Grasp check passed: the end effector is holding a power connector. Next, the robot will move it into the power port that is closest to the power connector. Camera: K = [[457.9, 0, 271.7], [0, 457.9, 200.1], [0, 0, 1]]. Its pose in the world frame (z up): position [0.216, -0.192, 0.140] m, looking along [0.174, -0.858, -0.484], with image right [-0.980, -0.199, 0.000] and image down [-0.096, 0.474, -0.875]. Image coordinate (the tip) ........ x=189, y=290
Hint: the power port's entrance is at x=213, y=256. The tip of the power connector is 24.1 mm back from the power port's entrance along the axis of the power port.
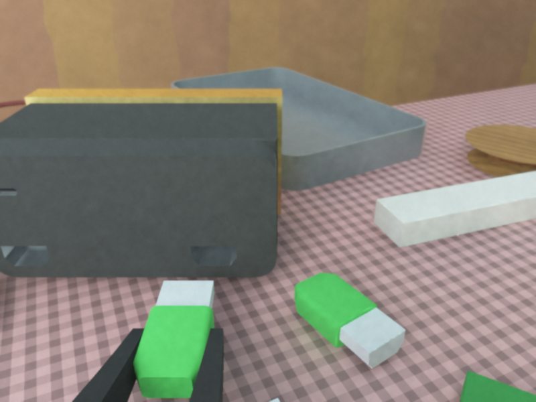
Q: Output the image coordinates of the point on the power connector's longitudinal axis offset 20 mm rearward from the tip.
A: x=181, y=326
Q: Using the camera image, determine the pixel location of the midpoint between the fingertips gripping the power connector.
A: x=179, y=338
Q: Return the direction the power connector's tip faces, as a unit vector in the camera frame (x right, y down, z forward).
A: [0.00, -0.48, 0.88]
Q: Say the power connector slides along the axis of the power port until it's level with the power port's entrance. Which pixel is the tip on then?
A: x=198, y=255
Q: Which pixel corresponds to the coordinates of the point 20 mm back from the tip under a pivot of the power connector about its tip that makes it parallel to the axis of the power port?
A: x=181, y=326
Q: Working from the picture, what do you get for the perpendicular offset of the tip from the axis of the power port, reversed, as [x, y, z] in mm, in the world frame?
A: [-6.8, -1.4, -0.5]
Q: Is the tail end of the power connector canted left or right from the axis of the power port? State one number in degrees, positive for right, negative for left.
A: 0
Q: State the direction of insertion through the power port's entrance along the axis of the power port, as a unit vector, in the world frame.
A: [0.20, -0.98, 0.00]
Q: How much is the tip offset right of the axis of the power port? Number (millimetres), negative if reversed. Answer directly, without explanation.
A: -7
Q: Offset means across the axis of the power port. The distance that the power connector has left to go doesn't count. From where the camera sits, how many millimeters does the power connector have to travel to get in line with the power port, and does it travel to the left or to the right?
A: 7 mm, to the right
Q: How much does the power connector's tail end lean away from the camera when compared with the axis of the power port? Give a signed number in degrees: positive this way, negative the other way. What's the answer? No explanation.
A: 0
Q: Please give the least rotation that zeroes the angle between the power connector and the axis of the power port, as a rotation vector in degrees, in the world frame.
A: [0, 0, 0]
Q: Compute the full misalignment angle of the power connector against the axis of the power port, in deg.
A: 0°
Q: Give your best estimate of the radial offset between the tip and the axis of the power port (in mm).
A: 7 mm
